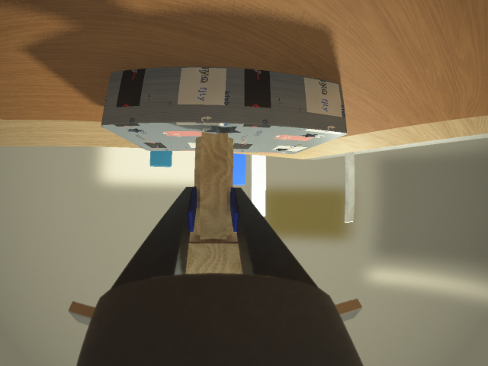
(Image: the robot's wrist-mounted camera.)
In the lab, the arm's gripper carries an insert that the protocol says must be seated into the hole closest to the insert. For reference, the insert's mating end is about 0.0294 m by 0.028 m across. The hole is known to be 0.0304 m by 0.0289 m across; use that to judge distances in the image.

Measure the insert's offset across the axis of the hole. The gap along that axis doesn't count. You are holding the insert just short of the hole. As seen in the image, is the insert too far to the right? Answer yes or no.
No
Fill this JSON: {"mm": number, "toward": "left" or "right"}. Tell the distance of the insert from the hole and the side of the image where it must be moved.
{"mm": 6.4, "toward": "right"}
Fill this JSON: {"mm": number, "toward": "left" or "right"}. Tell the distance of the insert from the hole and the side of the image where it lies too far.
{"mm": 6.4, "toward": "left"}
